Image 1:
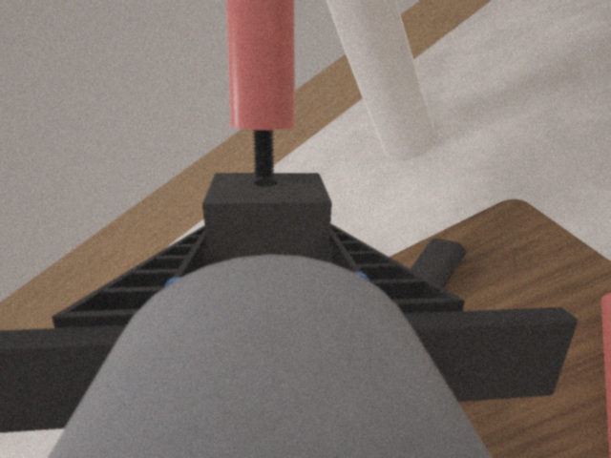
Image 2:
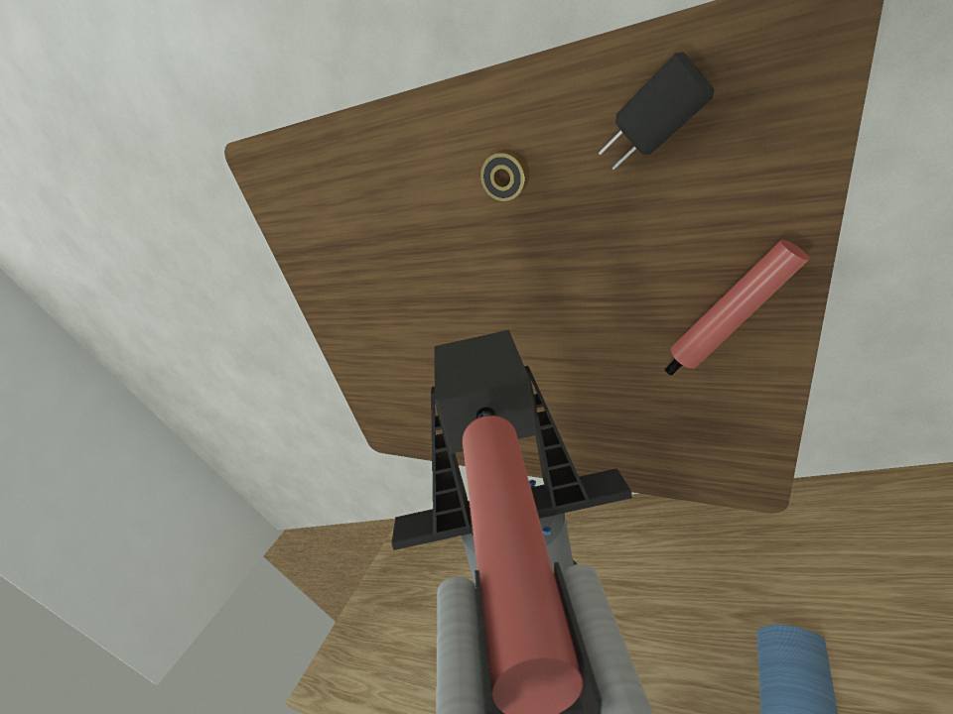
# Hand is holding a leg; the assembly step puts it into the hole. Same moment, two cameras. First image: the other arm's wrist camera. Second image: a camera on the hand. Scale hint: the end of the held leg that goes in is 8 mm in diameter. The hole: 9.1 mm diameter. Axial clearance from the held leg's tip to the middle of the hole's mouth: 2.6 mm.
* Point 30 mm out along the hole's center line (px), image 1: (263, 100)
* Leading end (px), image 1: (264, 176)
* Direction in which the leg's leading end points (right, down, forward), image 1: [-0.02, 0.93, 0.37]
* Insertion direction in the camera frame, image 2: [-0.09, -0.42, 0.90]

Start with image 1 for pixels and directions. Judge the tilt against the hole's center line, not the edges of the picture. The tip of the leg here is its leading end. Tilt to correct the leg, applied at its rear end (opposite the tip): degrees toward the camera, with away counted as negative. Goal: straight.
5°
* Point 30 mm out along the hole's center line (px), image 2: (493, 454)
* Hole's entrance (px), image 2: (485, 415)
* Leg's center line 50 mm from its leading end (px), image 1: (261, 27)
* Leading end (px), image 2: (485, 418)
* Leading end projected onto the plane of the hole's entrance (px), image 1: (264, 183)
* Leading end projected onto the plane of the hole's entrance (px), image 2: (485, 415)
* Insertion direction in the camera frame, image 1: [-0.03, 0.90, 0.44]
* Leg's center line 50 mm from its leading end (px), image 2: (498, 485)
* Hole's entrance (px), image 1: (265, 182)

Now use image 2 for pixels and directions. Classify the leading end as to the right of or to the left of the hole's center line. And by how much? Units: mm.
0 mm

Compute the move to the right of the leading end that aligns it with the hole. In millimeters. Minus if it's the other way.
0

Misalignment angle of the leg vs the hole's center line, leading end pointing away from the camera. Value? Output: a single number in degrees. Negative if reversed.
5
